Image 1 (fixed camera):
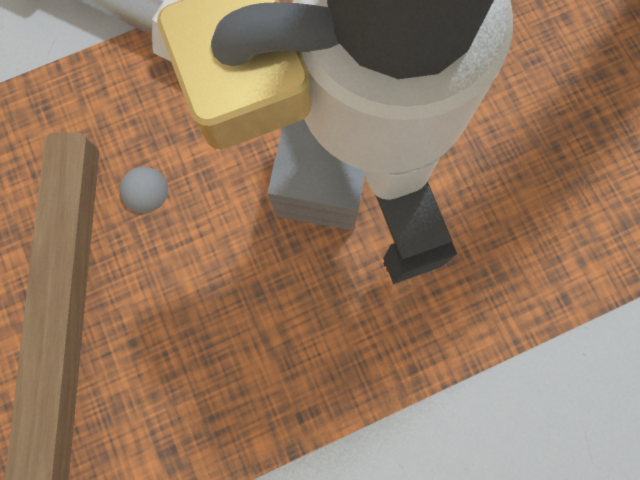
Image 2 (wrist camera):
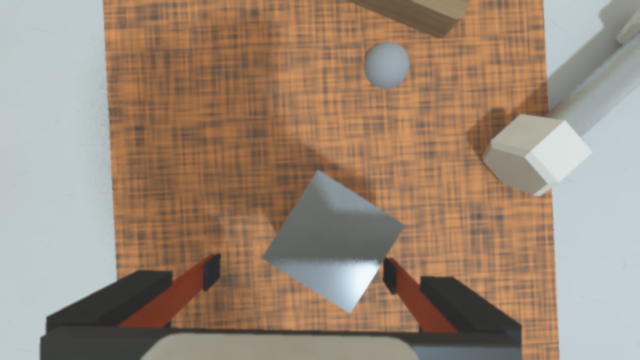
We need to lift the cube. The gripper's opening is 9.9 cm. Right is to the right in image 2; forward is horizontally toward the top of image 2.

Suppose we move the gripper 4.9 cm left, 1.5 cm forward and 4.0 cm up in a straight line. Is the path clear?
No.
